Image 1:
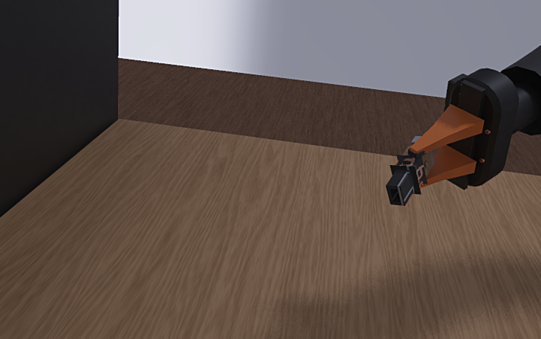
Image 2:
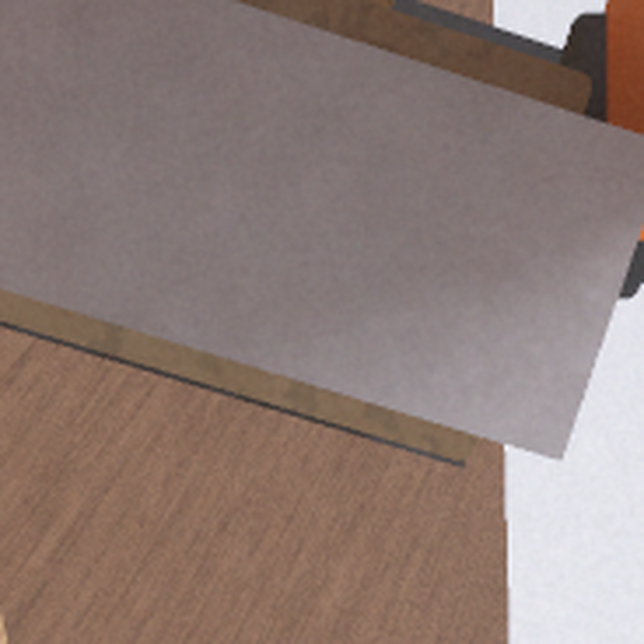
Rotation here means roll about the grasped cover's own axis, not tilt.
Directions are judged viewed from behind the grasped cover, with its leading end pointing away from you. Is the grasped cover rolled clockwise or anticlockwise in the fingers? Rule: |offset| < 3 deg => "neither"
clockwise

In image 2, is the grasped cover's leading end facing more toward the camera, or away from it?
away
